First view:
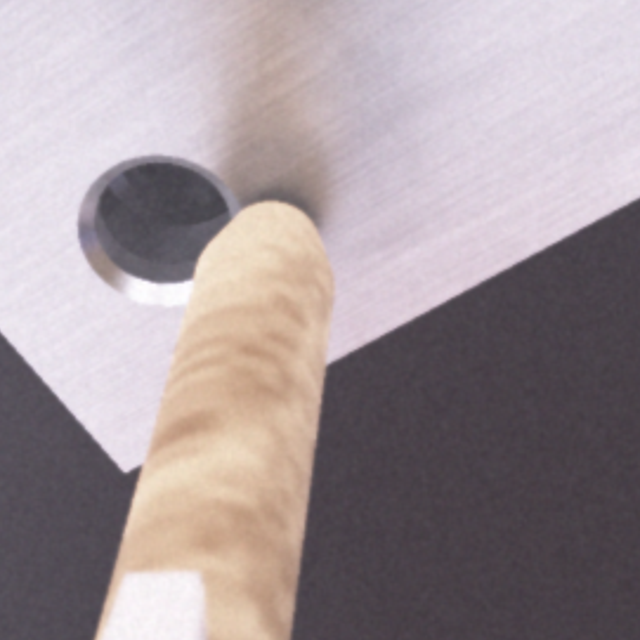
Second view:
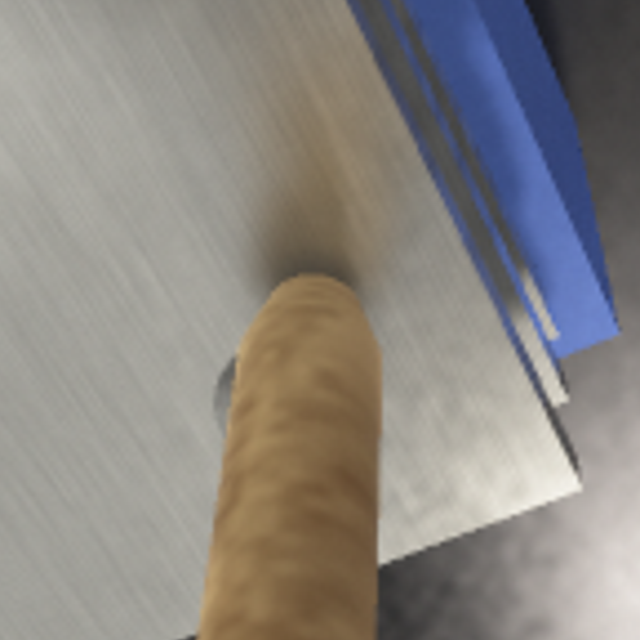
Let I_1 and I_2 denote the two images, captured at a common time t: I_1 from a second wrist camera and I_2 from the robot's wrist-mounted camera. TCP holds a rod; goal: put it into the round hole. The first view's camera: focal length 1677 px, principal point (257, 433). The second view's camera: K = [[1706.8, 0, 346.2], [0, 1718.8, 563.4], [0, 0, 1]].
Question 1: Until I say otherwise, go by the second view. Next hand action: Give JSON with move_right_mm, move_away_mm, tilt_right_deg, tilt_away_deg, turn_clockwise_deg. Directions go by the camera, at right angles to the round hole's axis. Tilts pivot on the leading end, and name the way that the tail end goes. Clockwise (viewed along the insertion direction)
{"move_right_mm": -0.7, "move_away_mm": 10.3, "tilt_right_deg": 0, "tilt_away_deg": -3, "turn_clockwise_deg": 0}
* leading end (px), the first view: (273, 244)
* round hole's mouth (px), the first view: (161, 232)
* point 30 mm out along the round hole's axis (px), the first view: (124, 418)
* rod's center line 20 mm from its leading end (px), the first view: (249, 363)
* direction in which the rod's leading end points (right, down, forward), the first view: [0.10, -0.57, 0.81]
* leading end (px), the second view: (314, 317)
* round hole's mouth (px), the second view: (298, 407)
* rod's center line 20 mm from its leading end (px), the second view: (302, 454)
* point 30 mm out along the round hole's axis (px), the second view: (281, 613)
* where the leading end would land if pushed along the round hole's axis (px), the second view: (314, 308)
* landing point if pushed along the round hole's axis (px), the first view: (273, 236)
